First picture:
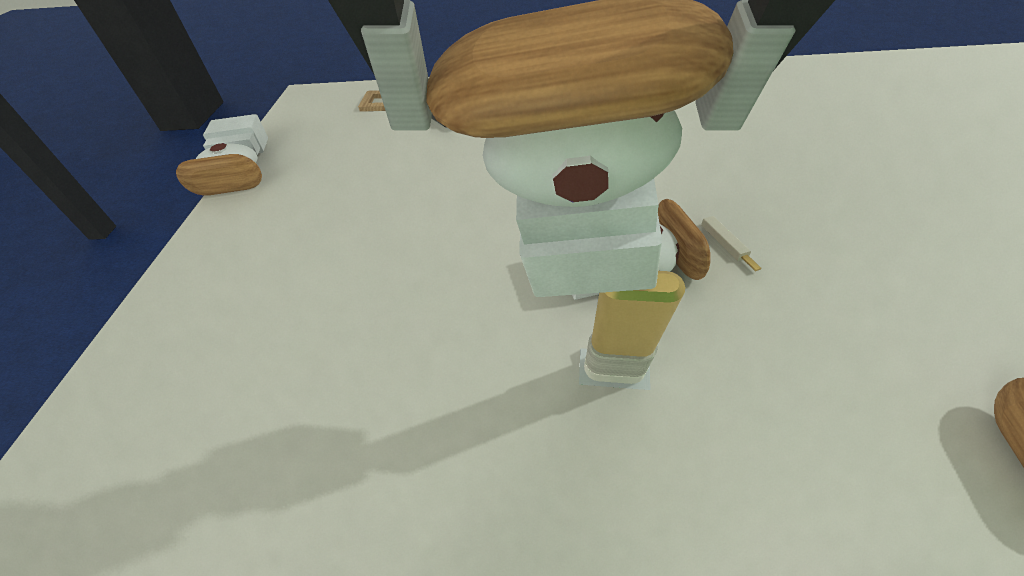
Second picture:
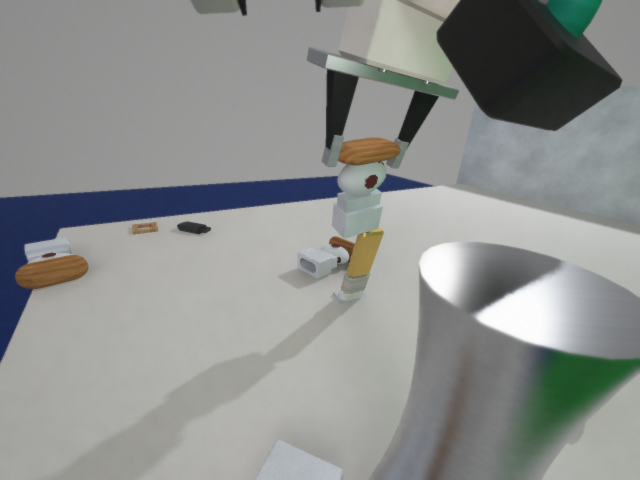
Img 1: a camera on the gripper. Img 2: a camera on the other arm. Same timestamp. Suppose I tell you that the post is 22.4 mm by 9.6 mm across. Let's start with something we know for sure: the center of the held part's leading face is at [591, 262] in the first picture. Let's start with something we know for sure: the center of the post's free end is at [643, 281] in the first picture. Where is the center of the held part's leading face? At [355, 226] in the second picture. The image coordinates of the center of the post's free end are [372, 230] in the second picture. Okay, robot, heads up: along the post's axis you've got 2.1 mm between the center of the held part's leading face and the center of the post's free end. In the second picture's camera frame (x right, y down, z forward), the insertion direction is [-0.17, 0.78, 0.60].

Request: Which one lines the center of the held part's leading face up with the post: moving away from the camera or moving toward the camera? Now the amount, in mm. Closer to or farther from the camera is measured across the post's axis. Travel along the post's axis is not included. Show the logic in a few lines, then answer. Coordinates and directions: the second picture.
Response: The second picture: leading end at [355, 226], post at [372, 230]
The first picture: leading end at [591, 262], post at [643, 281]
Let g be the gap along the axis, d the offset away from the second picture's camera, and s the offset to the right in the second picture
s ≈ -13.3 mm
In the second picture it looks -1.6 mm out along the axis: 0.85 g + 0.53 d + 0.02 s = -1.6
In the first picture it looks 0.7 mm out along the axis: 0.5 g + 0.8 d - 0.33 s = 0.7
Solving: g = 2.1 mm, d = -5.9 mm
Final answer: Away, 5.9 mm
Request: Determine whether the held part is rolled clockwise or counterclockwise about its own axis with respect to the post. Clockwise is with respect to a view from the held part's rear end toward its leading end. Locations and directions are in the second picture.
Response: Counterclockwise
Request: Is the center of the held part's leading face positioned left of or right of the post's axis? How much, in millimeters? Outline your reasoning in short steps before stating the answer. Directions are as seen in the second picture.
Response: Leading end at [355, 226], post at [372, 230]
Gap along the axis ≈ 2.1 mm
Pushed straight on, it lands at [354, 229]
Its miss has a component of 17.2 px left
Scale that way ≈ 1.29 px/mm
Offset = 17.2 / 1.29 = 13.3 mm
Final answer: Left, 13.3 mm
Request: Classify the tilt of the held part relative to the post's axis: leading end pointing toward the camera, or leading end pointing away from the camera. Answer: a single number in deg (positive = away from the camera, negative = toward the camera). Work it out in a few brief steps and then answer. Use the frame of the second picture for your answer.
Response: Leading end at [355, 226]
50 mm back along its center line: [364, 165]
If it were straight, that would be at [372, 165]
The difference has a component of 1.7 px toward the camera
At about 0.55 px/mm, that's 1.7 / 0.55 = 3.1 mm
Its rear end leans asin(3.1 / 50) = 4° that way, so its leading end points away from the camera
Final answer: 4
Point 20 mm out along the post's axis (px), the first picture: [657, 240]
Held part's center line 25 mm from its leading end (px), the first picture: [585, 204]
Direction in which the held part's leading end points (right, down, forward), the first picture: [0.20, 0.48, 0.85]
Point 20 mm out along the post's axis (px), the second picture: [379, 208]
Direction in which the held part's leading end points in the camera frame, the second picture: [-0.06, 0.77, 0.63]
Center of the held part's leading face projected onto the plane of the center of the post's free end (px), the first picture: [591, 266]
